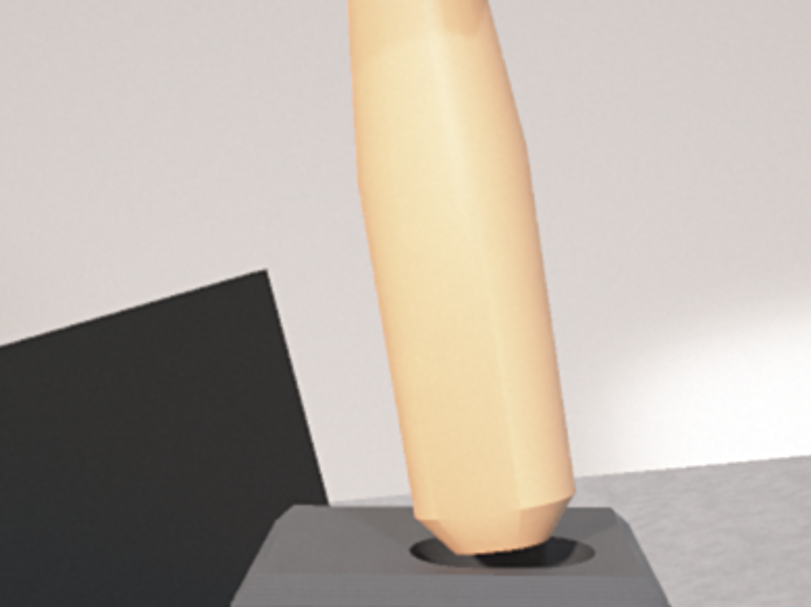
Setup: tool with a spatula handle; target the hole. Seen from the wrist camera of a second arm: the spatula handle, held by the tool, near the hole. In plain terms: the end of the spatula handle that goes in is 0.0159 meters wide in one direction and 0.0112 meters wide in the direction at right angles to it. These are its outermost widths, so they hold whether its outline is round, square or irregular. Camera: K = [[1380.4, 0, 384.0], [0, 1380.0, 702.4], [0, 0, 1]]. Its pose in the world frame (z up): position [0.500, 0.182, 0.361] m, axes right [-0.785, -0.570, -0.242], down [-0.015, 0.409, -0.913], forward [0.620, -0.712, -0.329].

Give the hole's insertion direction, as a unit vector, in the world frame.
[0.20, 0.13, -0.97]
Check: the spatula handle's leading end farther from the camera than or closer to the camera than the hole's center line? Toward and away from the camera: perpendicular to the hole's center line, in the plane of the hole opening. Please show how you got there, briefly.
Leading end at (501, 544), hole at (501, 550)
Gap along the axis ≈ 1.1 mm
Pushed straight in, it lands at (500, 555)
Its miss has a component of 4.5 px closer to the camera
Scale that way ≈ 2.49 px/mm
Offset = 4.5 / 2.49 = 1.8 mm
Answer: Closer
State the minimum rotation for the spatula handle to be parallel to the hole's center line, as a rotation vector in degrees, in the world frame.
[2, -11, -1]
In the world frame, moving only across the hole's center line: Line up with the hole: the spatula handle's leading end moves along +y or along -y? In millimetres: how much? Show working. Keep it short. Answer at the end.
Move right ≈ 0.1 mm, along [-0.83, -0.50, -0.24]
Move farther from the camera ≈ 1.8 mm, along [0.52, -0.86, -0.01]
y: 0.1 × -0.5 + 1.8 × -0.86 = -1.6 mm
Answer: 1.6 mm -y
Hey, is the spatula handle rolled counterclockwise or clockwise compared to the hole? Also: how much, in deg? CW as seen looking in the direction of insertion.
18° clockwise
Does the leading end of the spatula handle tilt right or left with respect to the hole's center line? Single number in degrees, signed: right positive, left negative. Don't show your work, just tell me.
10
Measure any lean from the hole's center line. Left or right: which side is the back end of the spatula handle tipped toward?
Left
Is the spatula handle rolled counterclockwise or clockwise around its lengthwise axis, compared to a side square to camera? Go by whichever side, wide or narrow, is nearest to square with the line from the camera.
Clockwise
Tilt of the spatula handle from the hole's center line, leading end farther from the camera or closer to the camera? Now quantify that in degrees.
4° closer
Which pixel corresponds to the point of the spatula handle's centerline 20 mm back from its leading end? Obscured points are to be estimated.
(468, 336)
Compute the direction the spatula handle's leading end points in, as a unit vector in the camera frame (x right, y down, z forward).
[0.18, 0.95, 0.26]
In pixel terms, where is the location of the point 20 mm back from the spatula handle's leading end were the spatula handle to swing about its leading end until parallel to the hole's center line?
(506, 334)
